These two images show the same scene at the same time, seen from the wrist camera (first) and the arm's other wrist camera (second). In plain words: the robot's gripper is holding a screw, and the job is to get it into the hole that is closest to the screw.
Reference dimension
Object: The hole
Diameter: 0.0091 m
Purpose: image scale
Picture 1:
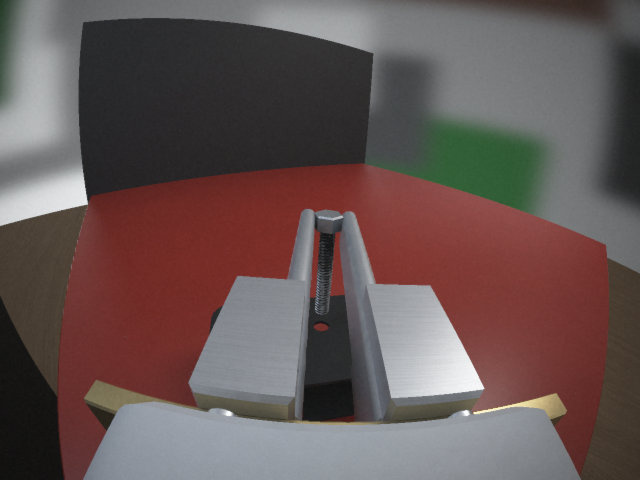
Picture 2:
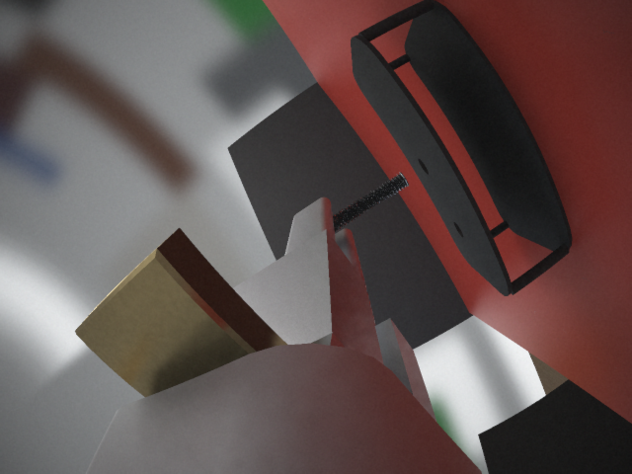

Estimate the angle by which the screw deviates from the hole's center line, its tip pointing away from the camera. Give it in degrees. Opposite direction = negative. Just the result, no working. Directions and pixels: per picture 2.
0
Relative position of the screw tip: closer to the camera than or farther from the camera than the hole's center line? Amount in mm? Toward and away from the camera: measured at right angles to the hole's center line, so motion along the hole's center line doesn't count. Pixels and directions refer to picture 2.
farther, 0.2 mm
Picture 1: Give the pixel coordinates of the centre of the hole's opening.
(321, 325)
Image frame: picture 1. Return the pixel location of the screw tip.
(321, 311)
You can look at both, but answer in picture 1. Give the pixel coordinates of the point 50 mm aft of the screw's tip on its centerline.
(328, 227)
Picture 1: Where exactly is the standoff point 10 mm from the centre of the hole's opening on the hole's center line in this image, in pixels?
(322, 312)
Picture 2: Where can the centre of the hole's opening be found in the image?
(423, 166)
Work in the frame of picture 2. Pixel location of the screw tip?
(404, 178)
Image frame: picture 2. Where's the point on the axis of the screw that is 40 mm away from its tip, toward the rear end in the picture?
(334, 223)
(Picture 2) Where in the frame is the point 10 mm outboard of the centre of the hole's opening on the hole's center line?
(406, 177)
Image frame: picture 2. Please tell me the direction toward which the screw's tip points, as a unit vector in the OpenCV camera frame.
[0.82, -0.52, -0.24]
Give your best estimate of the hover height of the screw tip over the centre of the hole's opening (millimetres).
10.9 mm
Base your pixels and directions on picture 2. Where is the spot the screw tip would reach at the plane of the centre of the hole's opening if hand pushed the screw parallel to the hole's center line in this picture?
(423, 167)
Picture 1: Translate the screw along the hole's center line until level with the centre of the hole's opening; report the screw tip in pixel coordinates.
(320, 325)
